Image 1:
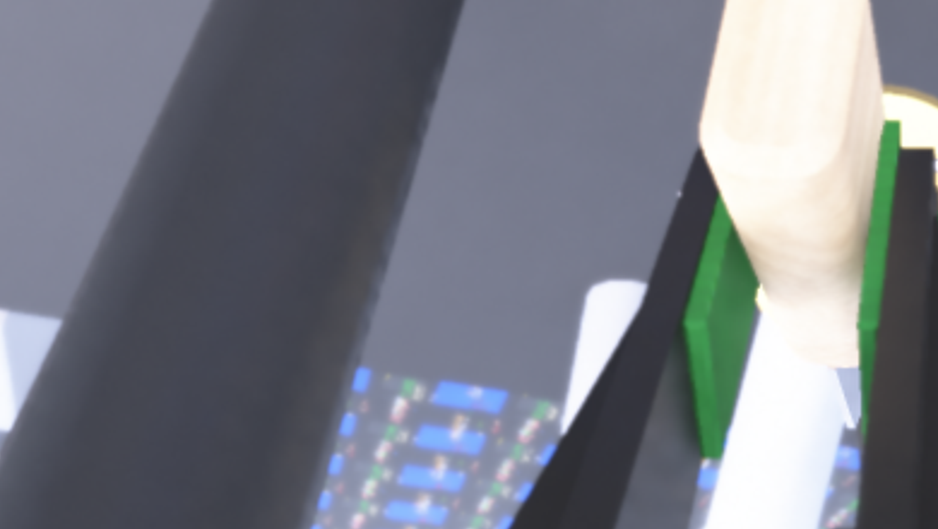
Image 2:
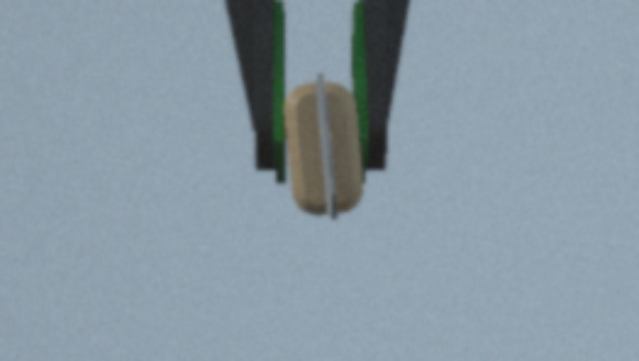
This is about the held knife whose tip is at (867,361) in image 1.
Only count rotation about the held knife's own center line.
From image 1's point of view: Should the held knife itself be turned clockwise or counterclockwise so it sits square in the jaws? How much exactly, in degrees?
counterclockwise, 5°
